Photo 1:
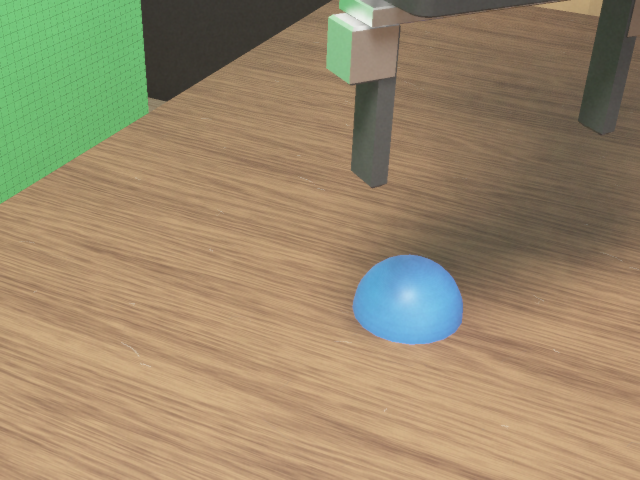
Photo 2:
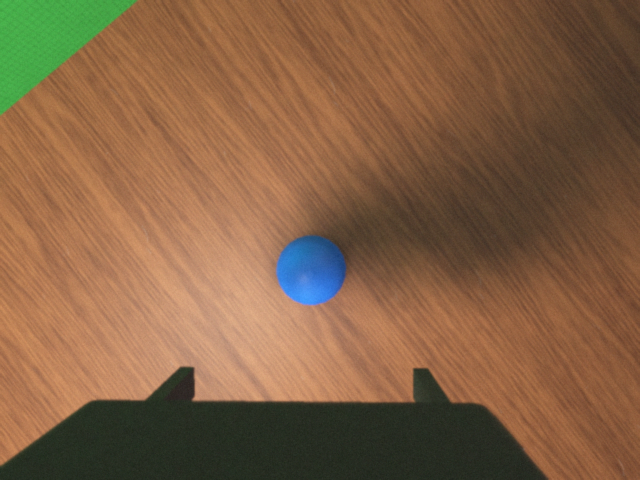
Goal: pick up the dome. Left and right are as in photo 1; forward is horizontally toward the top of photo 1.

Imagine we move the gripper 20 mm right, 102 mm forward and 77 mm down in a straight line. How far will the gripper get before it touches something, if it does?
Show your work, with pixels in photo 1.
Path of the gripper's tip: (489, 153) to (474, 203)
Height above the table: 95 mm to 18 mm
Nothing is in the way.
Answer: All the way
